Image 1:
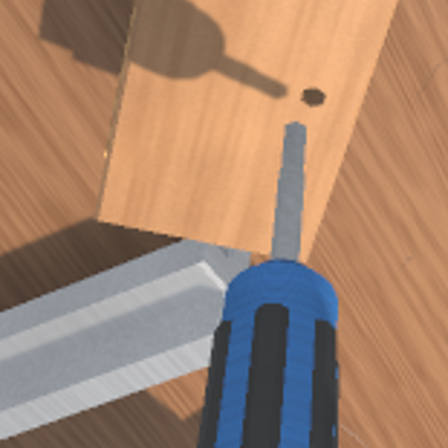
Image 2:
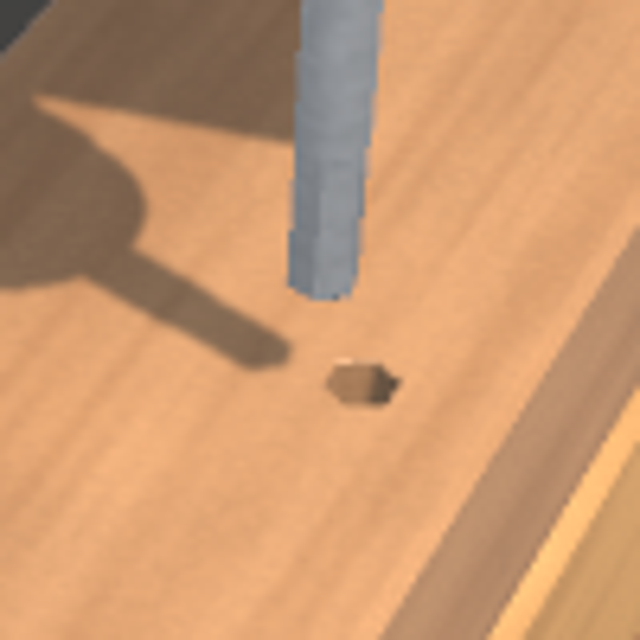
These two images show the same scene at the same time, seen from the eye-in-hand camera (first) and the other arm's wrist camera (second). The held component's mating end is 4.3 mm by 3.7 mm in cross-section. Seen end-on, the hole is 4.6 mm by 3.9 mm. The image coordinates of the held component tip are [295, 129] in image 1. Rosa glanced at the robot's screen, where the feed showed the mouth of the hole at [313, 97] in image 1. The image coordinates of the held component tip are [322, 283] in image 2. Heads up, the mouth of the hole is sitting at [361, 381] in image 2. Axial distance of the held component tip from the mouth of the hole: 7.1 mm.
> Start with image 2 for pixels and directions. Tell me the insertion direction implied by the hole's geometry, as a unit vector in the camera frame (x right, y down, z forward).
[-0.08, 0.74, 0.67]

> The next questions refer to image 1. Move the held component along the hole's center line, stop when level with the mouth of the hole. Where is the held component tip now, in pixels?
[298, 100]

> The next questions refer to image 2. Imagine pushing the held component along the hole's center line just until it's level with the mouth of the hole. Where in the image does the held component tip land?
[314, 381]

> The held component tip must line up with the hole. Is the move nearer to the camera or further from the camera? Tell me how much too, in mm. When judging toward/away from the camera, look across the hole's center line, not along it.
Further, 0.4 mm

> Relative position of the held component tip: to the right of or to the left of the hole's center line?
Left

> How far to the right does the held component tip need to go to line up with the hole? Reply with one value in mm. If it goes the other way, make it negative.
2.7

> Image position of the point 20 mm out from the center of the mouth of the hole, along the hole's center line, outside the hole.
[385, 94]

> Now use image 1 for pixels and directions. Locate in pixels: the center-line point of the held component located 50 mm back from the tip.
[271, 421]

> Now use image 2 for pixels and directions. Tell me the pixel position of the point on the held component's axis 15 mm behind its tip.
[338, 61]

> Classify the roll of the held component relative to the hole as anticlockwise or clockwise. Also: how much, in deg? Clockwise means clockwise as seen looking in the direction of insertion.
Unclear from this view: somewhere between 2 degrees clockwise and 31 degrees anticlockwise. A closer look or another angle would help.

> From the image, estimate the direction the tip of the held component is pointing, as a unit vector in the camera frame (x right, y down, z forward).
[-0.08, 0.74, 0.67]

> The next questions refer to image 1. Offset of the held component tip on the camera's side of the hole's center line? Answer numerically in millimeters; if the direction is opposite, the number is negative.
-0.8
